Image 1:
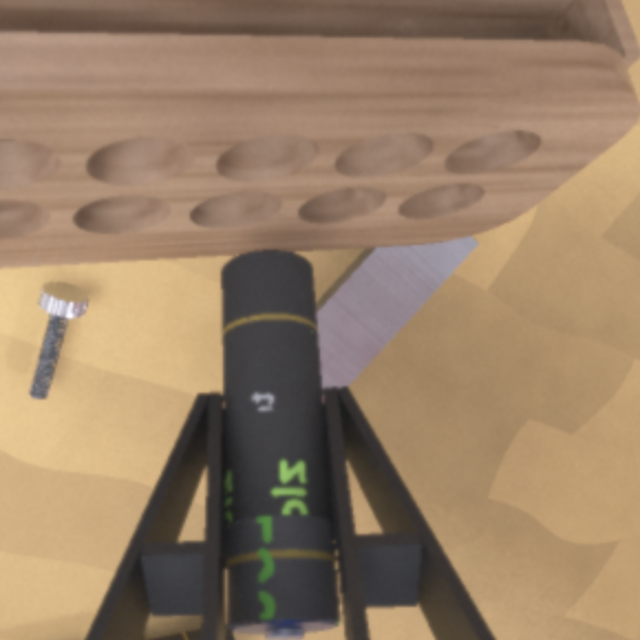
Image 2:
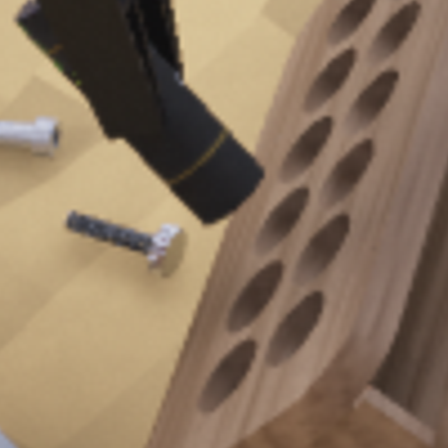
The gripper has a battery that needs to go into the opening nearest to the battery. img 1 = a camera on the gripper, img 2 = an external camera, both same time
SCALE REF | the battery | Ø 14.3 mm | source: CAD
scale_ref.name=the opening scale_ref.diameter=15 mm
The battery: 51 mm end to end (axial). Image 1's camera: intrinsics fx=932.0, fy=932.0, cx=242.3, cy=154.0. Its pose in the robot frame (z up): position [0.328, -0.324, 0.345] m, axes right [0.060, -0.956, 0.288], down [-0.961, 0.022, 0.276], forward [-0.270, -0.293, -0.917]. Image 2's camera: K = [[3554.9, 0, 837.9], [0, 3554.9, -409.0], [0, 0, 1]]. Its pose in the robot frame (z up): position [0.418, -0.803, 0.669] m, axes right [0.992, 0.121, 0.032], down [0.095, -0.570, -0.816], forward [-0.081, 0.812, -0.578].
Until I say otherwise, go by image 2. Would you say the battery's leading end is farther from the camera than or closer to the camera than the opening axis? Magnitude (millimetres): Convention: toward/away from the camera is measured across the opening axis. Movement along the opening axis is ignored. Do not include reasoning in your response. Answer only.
closer, 2.9 mm
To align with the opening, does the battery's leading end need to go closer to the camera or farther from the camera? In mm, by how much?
farther, 2.9 mm
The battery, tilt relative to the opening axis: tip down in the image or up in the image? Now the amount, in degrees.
down, 10°
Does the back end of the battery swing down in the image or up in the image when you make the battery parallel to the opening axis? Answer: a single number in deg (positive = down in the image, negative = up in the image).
10
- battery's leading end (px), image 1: (266, 269)
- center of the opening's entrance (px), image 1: (235, 210)
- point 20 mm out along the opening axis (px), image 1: (255, 332)
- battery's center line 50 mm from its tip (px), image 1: (284, 628)
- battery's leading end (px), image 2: (234, 198)
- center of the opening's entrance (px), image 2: (280, 221)
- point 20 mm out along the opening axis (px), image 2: (194, 157)
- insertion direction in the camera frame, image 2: [0.71, 0.62, 0.33]
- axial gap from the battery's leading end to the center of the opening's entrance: 10.5 mm
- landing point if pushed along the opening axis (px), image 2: (279, 231)
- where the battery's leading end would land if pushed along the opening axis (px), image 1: (256, 207)
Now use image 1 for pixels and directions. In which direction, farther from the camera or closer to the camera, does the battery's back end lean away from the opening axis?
closer
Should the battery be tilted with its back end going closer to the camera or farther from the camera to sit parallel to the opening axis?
farther
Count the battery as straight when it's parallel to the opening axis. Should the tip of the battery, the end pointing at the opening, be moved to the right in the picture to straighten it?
No
